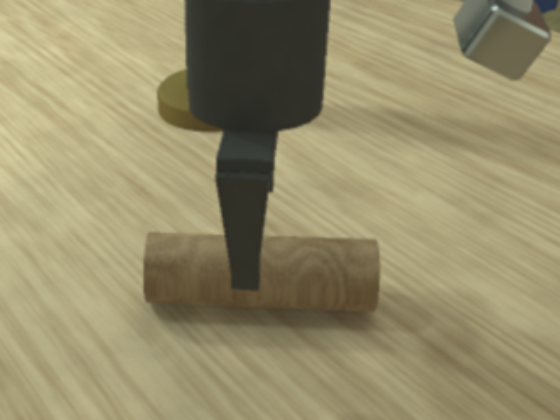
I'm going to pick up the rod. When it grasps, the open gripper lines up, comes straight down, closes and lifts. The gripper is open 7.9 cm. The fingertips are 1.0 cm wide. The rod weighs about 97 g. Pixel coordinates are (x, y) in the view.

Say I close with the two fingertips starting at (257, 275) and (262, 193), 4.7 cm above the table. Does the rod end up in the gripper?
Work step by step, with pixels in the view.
Way in: clear.
Between the pads: nothing. They close 0.7 cm short of it.
Answer: No.
